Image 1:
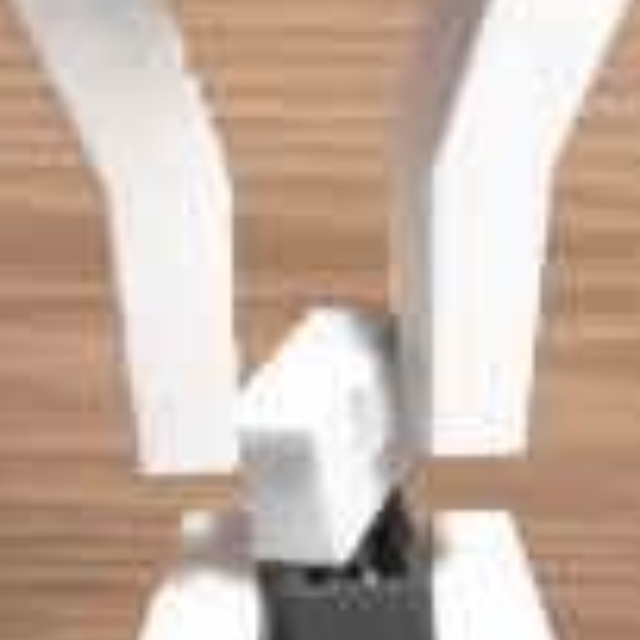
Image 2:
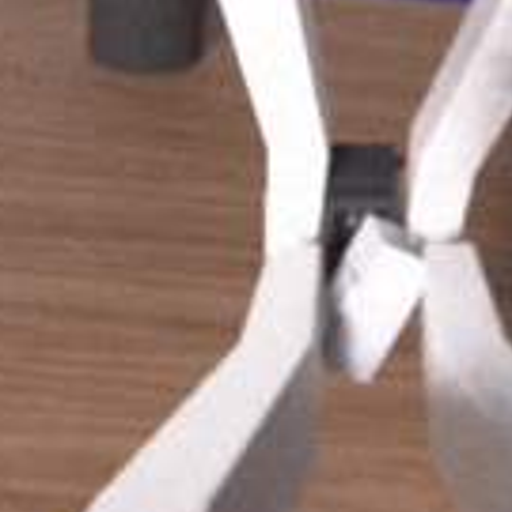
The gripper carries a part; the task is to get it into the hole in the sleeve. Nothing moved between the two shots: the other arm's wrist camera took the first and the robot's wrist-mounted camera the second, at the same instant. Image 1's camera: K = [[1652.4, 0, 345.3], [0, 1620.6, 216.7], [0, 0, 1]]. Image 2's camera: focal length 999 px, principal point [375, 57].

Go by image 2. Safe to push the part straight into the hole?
No. Swing the part's back end 10° left and 4° farther from the camera, pivoting on its leading end. Roll it 29° counterclockwise, as seen from its back end. Then guide it straight in.
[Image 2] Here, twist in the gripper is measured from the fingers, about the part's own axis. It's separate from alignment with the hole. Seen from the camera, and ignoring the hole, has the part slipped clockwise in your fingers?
Yes
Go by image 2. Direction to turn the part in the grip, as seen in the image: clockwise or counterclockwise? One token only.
counterclockwise
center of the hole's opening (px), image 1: [342, 526]
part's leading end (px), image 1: [341, 499]
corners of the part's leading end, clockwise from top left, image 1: [340, 441], [421, 444], [343, 567], [254, 561]
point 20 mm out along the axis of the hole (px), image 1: [340, 325]
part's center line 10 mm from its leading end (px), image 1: [322, 406]
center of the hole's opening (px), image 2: [361, 264]
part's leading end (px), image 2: [361, 273]
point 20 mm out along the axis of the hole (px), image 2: [360, 332]
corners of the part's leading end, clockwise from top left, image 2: [368, 213], [411, 231], [354, 332], [311, 315]
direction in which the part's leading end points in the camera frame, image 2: [-0.18, -0.26, 0.95]
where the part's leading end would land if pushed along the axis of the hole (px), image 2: [361, 265]
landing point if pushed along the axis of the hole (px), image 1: [342, 525]
